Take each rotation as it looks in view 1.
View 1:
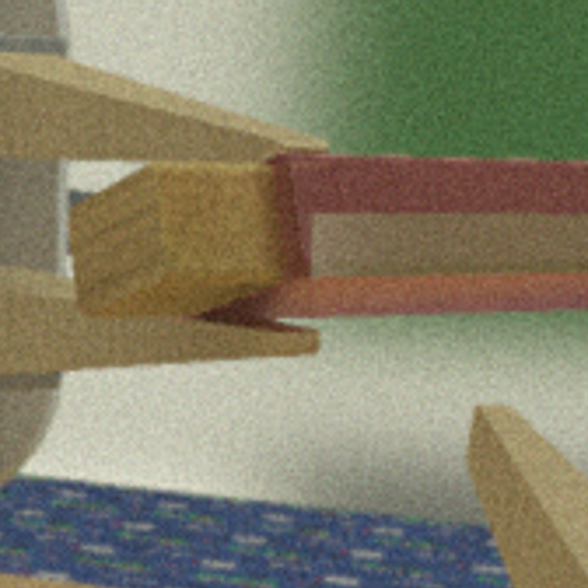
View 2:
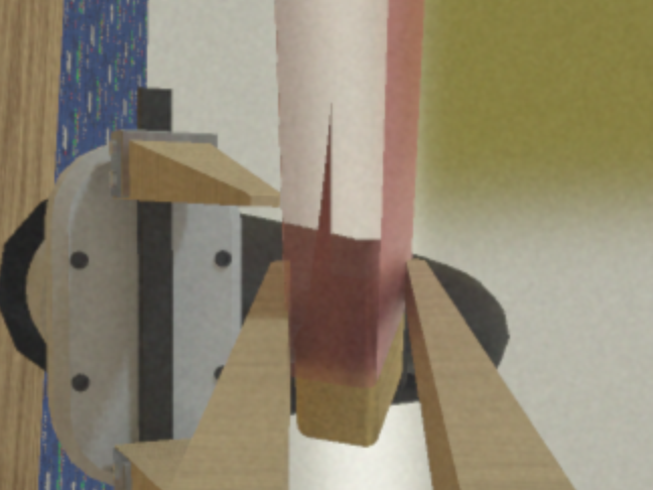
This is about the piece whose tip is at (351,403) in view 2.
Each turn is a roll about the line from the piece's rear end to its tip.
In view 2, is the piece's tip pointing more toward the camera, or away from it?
away
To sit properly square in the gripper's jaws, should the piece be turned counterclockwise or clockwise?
clockwise
